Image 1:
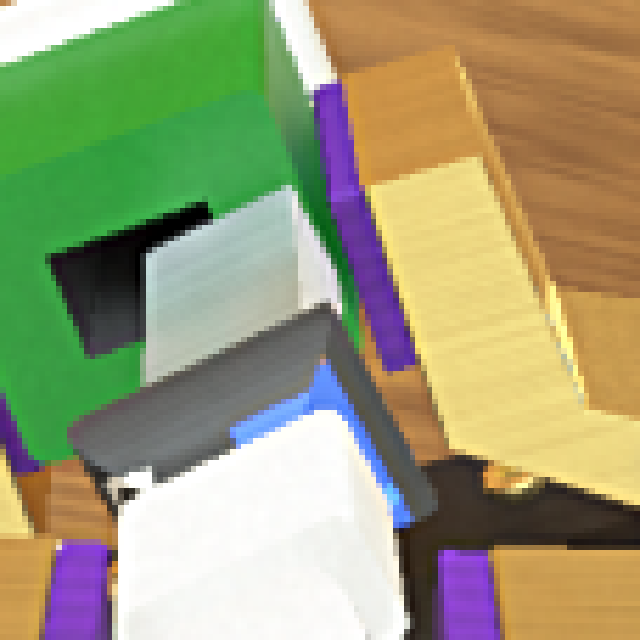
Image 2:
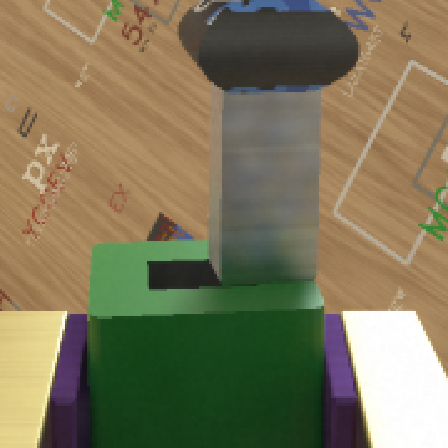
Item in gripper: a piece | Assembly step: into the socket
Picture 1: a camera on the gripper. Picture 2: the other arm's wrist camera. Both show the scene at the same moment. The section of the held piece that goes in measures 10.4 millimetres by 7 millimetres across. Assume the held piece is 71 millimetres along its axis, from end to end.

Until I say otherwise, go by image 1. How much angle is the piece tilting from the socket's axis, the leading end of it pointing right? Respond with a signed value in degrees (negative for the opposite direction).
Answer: -1.4

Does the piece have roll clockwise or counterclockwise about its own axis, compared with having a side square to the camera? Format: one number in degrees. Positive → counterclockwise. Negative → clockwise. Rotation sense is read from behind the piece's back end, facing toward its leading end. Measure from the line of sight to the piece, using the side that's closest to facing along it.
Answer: +24.0

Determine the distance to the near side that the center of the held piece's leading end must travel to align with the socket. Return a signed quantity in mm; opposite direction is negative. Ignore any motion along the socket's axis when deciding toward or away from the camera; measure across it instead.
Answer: -2

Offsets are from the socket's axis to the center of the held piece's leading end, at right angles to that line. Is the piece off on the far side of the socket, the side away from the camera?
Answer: No

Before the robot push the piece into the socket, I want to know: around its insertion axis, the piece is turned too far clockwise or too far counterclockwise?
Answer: Too far counterclockwise

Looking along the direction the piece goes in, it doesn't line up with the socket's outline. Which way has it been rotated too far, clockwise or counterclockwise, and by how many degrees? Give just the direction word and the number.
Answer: counterclockwise 5.9
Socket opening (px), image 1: [146, 280]
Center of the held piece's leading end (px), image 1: [242, 259]
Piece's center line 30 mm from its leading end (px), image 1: [254, 514]
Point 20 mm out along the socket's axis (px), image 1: [133, 440]
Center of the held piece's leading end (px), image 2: [261, 271]
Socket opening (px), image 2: [200, 273]
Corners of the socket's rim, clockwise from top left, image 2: [147, 261], [249, 257], [257, 285], [148, 290]
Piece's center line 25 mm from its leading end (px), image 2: [265, 42]
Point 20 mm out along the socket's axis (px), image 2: [198, 90]
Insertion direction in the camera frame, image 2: [0.01, 1.00, 0.08]
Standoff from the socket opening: 0 mm
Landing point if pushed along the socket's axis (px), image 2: [261, 273]
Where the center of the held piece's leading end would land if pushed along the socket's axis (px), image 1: [242, 257]
